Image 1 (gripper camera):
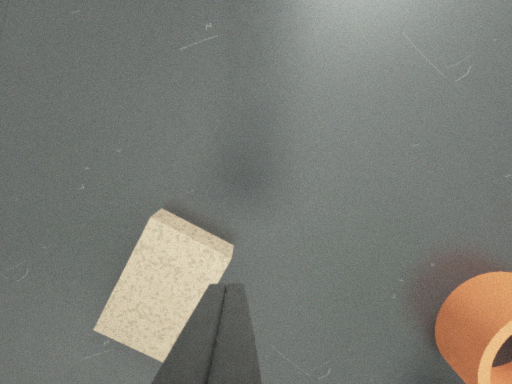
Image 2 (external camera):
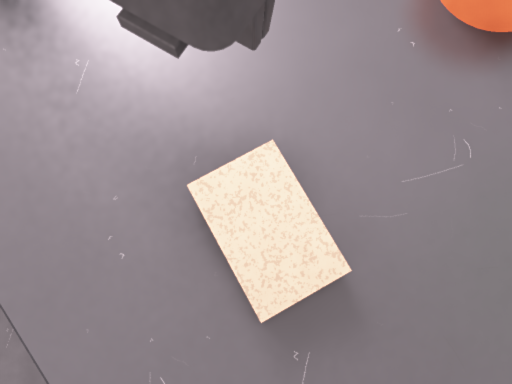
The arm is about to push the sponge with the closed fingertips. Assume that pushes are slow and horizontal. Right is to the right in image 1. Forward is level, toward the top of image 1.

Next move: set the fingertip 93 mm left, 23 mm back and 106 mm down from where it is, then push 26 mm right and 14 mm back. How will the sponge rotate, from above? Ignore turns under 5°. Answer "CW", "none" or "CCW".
none
